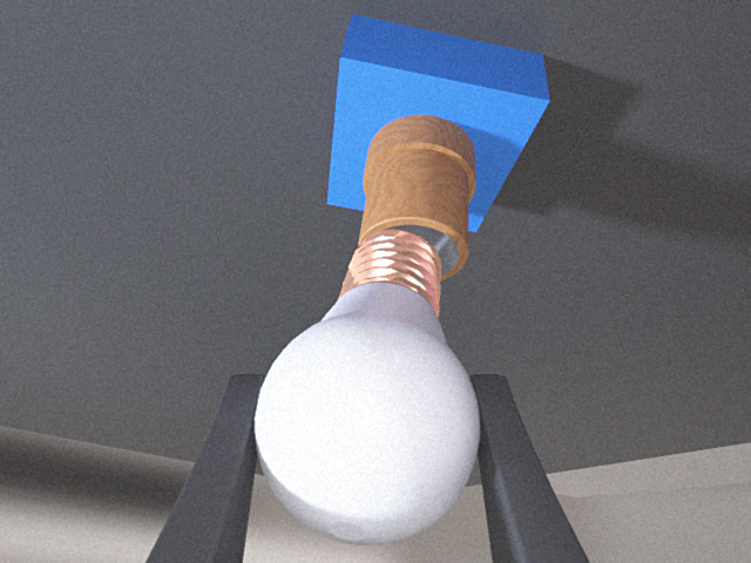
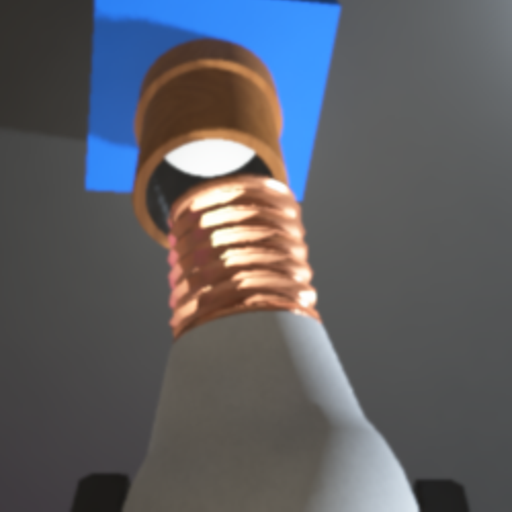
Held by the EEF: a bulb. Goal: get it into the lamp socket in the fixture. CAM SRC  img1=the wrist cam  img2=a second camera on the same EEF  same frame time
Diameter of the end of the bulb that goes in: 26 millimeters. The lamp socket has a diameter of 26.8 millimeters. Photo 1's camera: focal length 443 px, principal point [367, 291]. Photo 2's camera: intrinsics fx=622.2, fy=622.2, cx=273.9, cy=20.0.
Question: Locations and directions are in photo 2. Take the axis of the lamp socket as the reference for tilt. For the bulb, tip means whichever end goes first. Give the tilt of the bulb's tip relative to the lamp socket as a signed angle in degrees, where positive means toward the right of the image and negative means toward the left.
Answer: -1.8°
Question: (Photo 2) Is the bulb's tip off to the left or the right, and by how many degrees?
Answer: The left, 1.8°
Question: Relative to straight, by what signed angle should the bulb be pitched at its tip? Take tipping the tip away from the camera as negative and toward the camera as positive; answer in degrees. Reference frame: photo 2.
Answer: -20.5°
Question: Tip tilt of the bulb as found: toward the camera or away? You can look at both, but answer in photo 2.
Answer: As found, the tip is tilted 20.5° toward the camera.
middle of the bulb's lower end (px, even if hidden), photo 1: [396, 265]
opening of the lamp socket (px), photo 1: [412, 254]
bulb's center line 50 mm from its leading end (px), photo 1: [370, 406]
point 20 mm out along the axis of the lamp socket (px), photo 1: [407, 314]
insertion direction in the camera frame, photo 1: [0.12, -0.85, 0.52]
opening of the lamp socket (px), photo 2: [211, 196]
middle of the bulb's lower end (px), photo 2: [233, 207]
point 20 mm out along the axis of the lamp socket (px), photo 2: [213, 268]
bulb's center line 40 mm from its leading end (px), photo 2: [258, 442]
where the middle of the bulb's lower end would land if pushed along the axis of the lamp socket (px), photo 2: [232, 194]
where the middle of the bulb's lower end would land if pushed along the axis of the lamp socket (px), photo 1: [397, 253]
